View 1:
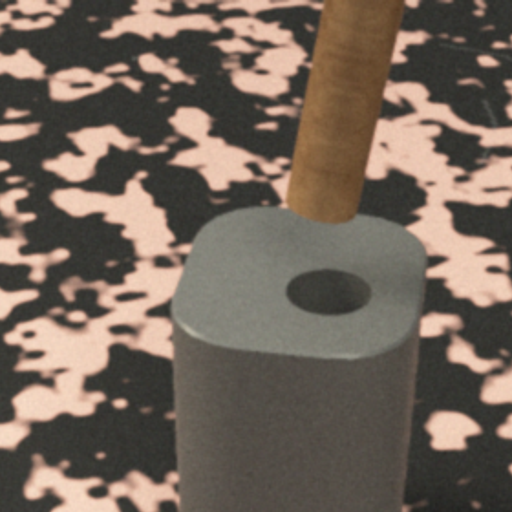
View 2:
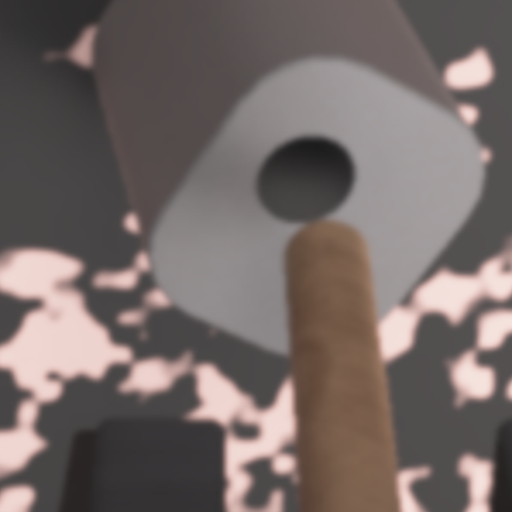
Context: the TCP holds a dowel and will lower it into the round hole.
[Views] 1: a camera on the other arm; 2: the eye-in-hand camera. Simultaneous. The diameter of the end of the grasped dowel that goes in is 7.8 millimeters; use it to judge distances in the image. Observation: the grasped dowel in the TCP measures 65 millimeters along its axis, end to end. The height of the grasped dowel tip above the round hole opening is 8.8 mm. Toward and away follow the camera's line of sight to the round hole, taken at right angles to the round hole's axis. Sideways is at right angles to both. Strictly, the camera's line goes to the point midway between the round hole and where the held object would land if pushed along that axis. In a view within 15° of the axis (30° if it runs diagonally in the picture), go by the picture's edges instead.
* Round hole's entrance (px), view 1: (328, 291)
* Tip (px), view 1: (320, 206)
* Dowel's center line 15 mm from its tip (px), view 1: (351, 65)
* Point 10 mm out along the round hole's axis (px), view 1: (332, 208)
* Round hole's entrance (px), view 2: (306, 180)
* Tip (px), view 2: (326, 256)
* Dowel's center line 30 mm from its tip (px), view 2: (346, 467)
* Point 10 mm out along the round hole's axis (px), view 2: (331, 237)
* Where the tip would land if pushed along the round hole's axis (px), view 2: (304, 206)
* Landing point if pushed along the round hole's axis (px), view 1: (317, 279)
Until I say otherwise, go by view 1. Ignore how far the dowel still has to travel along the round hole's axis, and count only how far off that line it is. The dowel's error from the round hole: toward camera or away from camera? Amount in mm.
Away from camera, 3 mm.
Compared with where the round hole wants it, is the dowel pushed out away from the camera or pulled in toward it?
Pushed out
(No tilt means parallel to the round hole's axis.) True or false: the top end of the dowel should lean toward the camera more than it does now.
True
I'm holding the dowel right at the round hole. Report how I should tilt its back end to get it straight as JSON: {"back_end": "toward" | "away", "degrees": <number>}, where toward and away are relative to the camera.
{"back_end": "toward", "degrees": 4}
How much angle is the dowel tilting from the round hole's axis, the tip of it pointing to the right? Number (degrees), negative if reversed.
-9
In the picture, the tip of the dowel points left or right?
left
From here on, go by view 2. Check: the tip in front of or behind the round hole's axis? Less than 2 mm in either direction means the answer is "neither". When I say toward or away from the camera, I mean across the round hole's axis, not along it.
Behind
